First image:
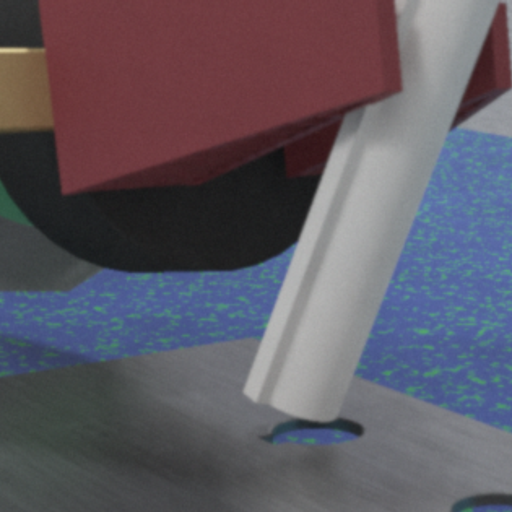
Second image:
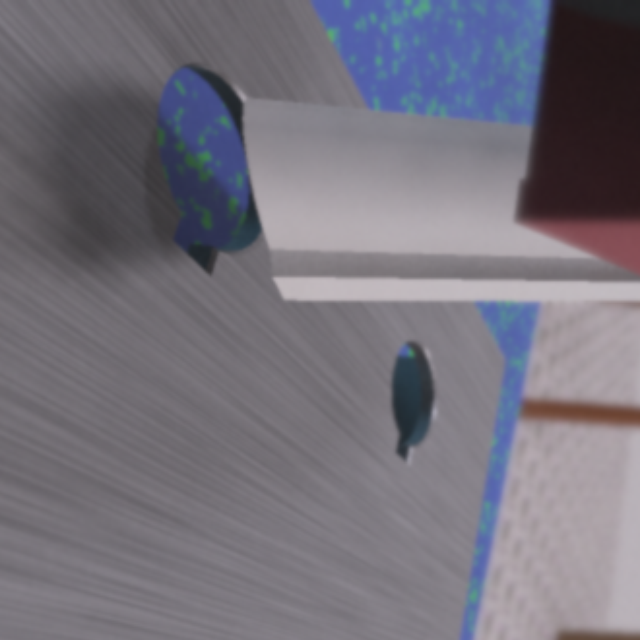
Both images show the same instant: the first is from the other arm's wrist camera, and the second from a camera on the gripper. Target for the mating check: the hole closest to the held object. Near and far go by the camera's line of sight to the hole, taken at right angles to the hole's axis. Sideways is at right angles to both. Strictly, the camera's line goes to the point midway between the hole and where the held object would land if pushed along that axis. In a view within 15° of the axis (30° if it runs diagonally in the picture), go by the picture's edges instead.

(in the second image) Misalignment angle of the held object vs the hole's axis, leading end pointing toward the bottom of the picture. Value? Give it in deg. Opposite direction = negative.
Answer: 4
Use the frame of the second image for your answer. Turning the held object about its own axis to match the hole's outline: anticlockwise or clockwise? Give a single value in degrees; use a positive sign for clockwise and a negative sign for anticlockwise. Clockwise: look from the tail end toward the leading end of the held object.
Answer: 3
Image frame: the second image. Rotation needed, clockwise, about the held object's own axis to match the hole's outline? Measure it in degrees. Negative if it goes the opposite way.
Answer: 3
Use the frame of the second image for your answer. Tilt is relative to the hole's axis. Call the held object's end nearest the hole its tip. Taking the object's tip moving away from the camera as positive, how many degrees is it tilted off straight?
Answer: -19°
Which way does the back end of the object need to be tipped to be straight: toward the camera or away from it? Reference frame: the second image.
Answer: The back end needs to be tipped toward the camera.
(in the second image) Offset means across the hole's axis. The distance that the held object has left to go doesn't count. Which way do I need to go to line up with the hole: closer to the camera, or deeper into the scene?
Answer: Deeper into the scene.
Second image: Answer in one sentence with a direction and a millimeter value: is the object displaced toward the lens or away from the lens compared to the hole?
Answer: It is displaced 3.1 mm toward the lens.
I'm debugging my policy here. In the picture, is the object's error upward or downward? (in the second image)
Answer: Downward
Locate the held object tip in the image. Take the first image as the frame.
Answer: (295, 401)
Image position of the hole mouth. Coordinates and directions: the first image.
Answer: (317, 429)
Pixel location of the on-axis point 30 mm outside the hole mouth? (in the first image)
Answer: (318, 245)
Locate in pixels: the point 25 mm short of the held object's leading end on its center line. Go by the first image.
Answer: (350, 256)
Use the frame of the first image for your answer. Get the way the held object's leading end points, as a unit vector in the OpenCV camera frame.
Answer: [-0.37, 0.89, 0.26]
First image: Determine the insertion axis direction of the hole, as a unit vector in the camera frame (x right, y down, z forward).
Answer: [-0.03, 0.96, 0.28]
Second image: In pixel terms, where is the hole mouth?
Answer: (223, 163)
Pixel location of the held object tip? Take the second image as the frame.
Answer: (269, 191)
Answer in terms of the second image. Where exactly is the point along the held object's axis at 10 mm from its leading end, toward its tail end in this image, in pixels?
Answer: (404, 198)
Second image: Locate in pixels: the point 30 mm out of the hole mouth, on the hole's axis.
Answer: (581, 205)
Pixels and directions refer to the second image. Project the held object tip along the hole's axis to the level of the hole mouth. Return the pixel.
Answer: (203, 183)
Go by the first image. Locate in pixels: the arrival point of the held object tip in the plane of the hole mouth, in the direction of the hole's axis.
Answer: (295, 431)
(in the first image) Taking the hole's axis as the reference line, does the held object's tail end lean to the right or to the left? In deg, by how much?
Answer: 20 deg right
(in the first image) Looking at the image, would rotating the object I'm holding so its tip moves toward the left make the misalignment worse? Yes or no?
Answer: Yes
